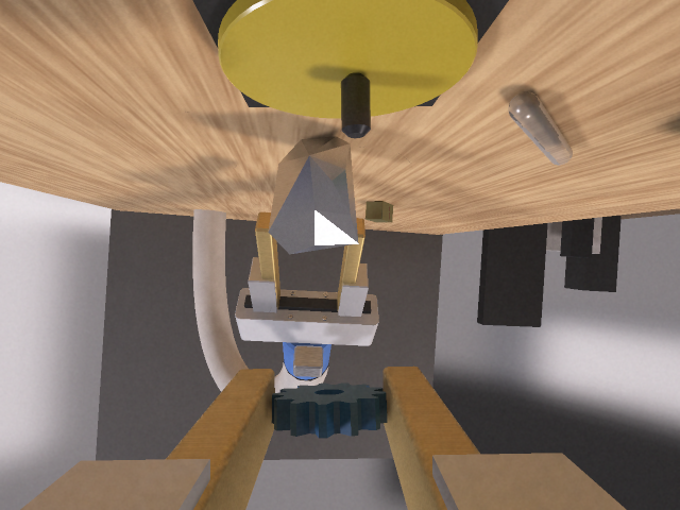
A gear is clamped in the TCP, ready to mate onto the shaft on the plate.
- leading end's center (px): (329, 392)
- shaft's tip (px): (356, 135)
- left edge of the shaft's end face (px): (347, 135)
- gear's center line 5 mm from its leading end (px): (329, 407)
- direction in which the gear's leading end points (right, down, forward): [-0.03, -0.98, 0.18]
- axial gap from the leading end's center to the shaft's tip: 85 mm
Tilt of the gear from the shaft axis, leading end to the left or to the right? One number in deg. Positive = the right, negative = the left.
-1
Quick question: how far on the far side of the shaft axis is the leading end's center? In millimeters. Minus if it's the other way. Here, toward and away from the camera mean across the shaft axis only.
2
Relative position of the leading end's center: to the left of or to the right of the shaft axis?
left
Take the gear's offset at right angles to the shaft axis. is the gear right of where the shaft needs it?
no
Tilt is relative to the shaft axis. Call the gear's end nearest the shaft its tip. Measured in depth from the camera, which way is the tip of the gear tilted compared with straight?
Away from the camera
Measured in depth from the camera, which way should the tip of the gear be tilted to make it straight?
Toward the camera
